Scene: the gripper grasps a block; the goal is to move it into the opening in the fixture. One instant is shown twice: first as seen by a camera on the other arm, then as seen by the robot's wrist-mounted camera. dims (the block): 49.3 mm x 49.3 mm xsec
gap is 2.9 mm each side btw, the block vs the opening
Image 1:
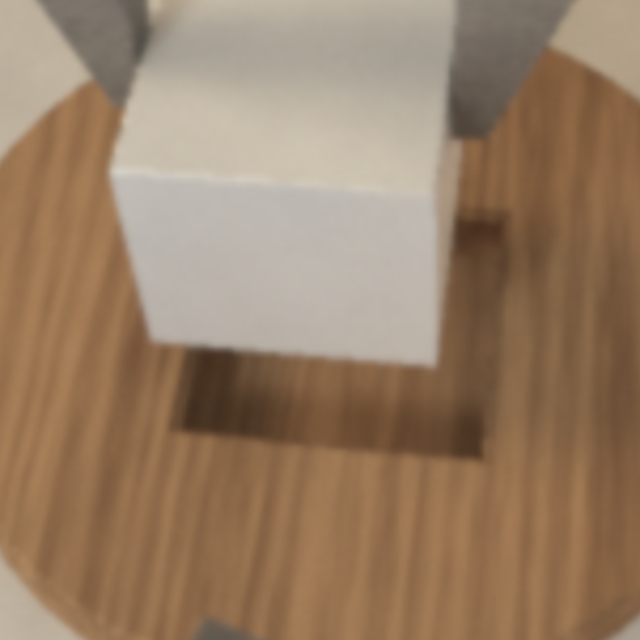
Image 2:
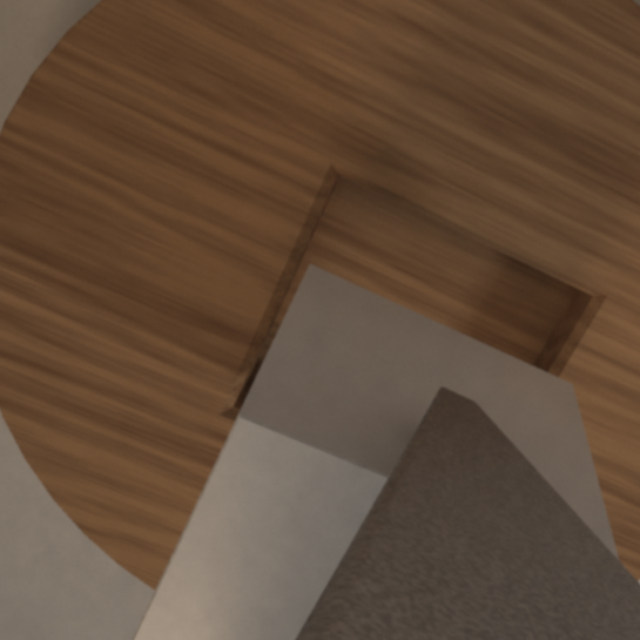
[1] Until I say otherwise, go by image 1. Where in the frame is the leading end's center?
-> [313, 239]

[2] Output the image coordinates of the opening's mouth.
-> [348, 316]

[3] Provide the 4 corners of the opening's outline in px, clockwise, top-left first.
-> [229, 192], [503, 216], [482, 454], [179, 424]

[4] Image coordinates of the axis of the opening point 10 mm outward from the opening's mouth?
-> [348, 284]

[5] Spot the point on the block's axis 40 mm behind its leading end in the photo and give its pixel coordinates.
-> [297, 89]

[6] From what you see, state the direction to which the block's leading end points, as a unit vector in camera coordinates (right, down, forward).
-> [0.04, 0.59, 0.81]

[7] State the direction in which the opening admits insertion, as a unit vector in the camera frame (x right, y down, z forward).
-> [0.00, 0.60, 0.80]

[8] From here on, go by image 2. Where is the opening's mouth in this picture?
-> [408, 356]

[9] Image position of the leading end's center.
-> [383, 436]

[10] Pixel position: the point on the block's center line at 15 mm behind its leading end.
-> [376, 488]

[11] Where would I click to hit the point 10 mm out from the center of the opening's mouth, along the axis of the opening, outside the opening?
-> [404, 378]

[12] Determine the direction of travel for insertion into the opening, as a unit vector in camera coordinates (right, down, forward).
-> [-0.01, -0.35, 0.94]

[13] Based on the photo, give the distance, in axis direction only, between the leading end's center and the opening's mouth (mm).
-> 22.0 mm

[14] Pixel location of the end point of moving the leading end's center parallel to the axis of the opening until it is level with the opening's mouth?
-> [394, 380]

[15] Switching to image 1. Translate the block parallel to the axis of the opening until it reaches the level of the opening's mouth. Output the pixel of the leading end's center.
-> [316, 311]

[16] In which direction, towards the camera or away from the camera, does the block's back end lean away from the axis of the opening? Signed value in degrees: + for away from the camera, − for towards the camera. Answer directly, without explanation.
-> -1

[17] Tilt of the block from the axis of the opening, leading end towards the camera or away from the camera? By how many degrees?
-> Away, 1°

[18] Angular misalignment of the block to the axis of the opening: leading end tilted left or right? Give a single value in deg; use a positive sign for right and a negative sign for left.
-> +2

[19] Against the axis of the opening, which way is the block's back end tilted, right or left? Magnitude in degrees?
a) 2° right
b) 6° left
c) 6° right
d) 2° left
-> d

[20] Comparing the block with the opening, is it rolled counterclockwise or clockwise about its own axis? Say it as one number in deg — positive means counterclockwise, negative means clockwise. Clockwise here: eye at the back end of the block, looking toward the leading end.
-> -1

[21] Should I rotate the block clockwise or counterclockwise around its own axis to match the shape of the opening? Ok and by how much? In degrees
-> Counterclockwise, 1°

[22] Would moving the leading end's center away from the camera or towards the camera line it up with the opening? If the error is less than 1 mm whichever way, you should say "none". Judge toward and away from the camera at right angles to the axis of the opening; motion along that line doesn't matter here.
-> Towards

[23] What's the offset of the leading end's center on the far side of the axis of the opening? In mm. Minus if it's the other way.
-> +1.2
